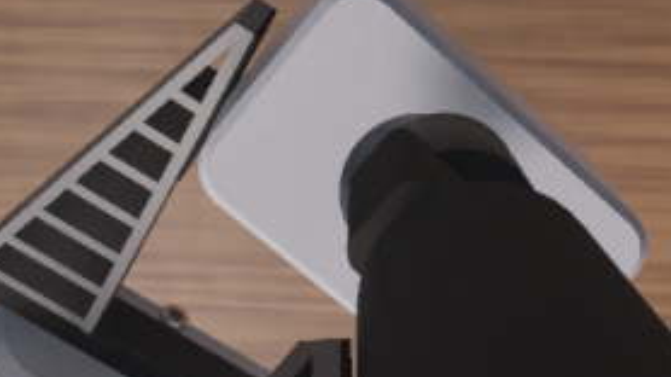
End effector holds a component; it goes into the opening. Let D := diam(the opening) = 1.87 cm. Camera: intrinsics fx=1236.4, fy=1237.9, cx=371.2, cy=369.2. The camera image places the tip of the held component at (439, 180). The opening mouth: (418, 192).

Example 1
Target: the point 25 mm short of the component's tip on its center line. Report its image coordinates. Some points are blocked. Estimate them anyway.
(460, 242)
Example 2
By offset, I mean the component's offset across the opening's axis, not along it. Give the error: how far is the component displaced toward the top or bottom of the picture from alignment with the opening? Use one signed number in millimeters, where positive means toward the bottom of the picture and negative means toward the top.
-4 mm
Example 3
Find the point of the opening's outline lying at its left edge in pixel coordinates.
(338, 193)
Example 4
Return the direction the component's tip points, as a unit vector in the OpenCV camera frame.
[-0.03, -0.37, 0.93]
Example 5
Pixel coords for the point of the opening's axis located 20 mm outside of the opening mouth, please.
(429, 242)
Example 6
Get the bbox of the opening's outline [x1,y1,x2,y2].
[339, 113, 496, 268]
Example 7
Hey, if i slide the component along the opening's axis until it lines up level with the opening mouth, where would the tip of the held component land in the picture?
(434, 162)
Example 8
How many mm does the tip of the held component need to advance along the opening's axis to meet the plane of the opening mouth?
Unclear when looking along the axis: probably 0 to 11 mm. A look from the side would settle it.
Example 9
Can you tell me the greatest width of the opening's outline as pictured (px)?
159
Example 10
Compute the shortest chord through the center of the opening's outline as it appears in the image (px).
153
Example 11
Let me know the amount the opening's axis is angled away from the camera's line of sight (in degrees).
15
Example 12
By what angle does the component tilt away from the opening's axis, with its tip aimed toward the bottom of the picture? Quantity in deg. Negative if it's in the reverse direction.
1
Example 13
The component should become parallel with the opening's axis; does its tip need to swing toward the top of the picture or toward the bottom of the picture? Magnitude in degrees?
1° up
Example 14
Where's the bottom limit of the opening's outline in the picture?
(417, 268)
